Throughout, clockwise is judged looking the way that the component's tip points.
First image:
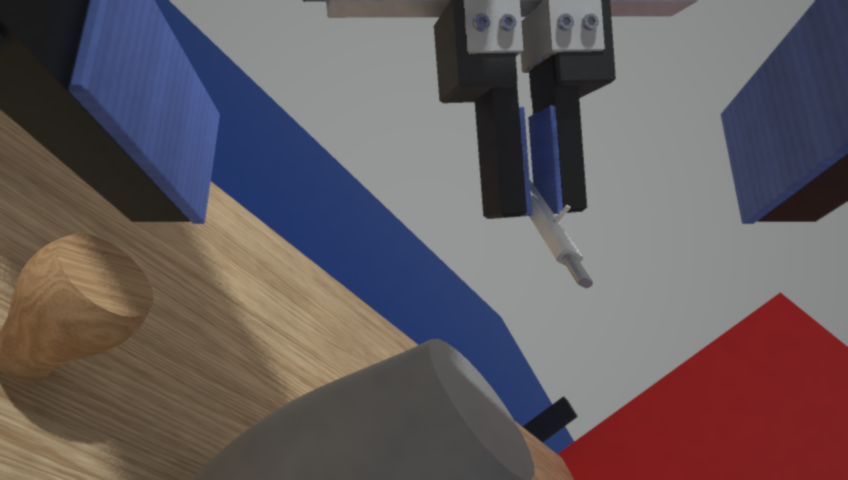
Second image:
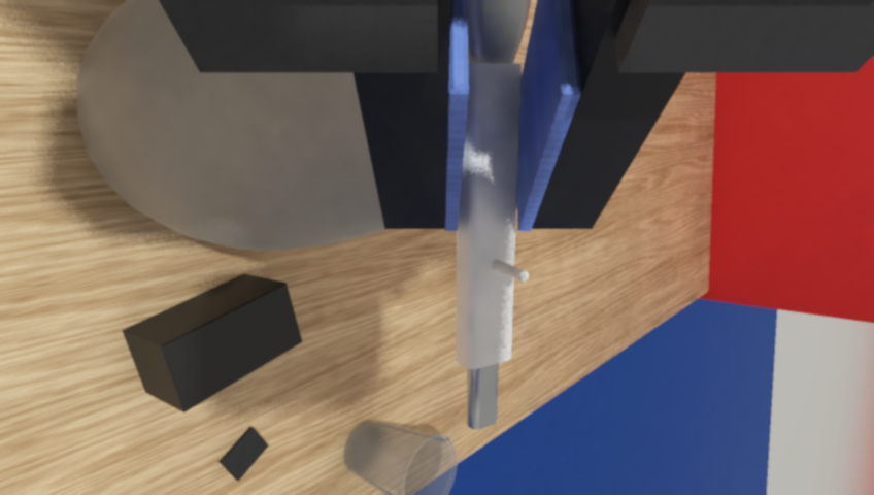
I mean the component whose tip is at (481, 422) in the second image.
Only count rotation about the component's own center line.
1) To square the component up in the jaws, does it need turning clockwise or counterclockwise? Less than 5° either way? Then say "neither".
Clockwise
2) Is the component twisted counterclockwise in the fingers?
Yes
